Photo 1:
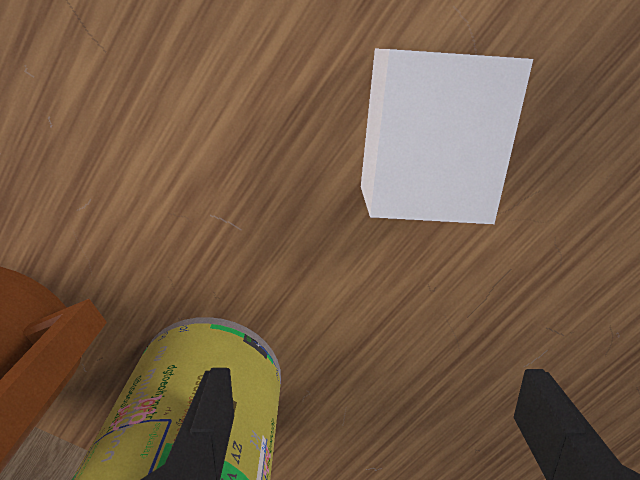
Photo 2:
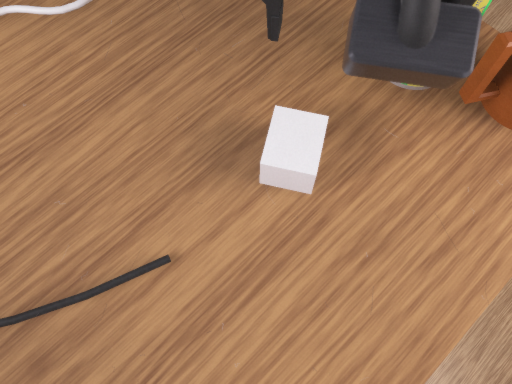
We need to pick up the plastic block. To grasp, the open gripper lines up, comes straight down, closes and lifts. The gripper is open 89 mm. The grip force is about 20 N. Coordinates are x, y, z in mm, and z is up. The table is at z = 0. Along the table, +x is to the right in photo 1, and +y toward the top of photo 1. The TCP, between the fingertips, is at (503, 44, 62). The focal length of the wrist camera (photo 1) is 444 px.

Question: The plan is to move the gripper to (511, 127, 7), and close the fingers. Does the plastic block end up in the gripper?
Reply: Yes.

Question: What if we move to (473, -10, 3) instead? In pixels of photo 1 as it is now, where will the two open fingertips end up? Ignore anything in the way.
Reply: (201, 392) and (387, 393)

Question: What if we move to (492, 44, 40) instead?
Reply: (211, 349) and (462, 350)
